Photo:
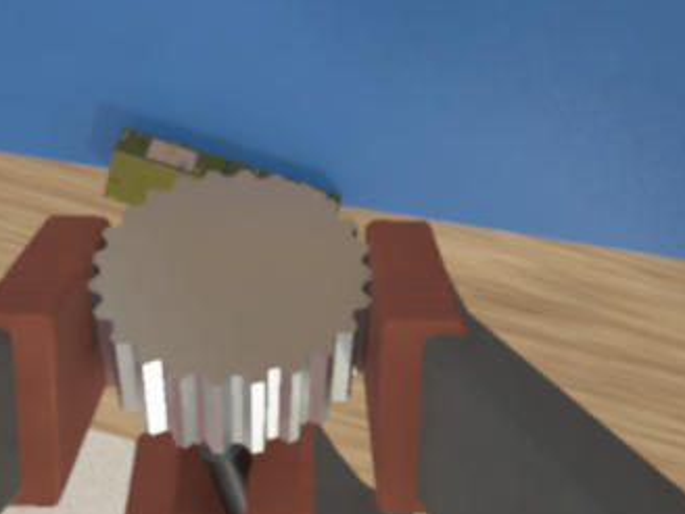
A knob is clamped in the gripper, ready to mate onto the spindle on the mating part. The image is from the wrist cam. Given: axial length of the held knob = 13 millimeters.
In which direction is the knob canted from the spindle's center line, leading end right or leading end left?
Left

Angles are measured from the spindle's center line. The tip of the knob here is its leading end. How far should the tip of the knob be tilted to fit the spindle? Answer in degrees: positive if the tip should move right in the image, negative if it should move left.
+11°

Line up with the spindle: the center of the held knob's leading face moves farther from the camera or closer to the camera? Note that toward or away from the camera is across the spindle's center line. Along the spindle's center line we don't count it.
Farther

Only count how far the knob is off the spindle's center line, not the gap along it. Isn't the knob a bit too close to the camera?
Yes

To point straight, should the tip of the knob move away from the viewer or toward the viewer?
toward

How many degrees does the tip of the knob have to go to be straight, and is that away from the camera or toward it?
6°, toward the camera

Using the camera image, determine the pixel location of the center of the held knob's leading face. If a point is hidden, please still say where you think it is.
(233, 333)

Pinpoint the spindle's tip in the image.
(219, 435)

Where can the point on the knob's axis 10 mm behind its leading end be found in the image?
(232, 282)

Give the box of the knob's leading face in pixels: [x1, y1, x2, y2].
[108, 243, 355, 443]

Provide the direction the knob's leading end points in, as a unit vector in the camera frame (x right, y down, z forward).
[-0.03, 0.79, 0.61]

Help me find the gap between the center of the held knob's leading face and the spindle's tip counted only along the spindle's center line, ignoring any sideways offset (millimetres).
24

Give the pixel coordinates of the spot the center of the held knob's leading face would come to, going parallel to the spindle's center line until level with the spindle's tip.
(268, 439)

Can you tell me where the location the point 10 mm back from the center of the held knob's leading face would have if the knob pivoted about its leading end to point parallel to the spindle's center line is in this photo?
(216, 281)
